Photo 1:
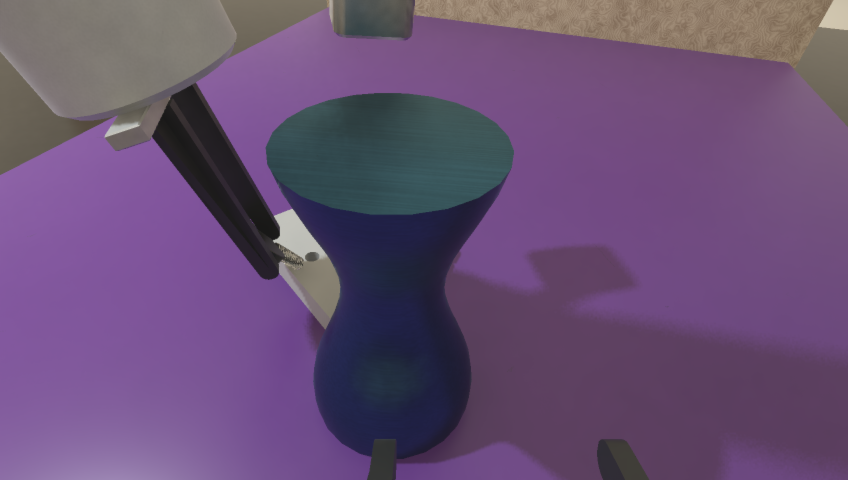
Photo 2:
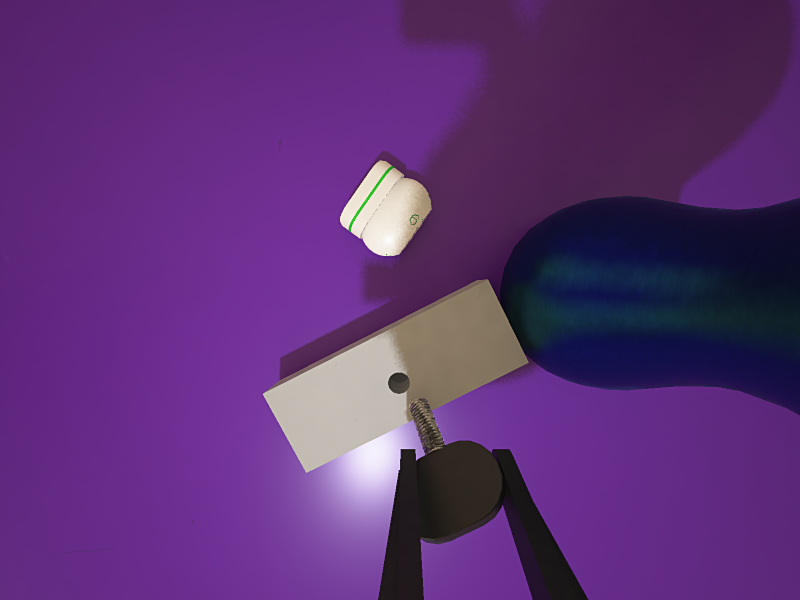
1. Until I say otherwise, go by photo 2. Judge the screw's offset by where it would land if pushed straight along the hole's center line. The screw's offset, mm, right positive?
7.2 mm

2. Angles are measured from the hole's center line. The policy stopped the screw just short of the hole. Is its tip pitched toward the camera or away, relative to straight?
Its tip is pitched toward the camera.

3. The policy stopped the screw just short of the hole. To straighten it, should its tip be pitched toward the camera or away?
Its tip should be pitched away from the camera.

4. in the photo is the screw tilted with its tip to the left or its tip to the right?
left

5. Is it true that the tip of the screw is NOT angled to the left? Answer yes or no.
no

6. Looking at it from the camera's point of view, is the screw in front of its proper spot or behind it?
behind
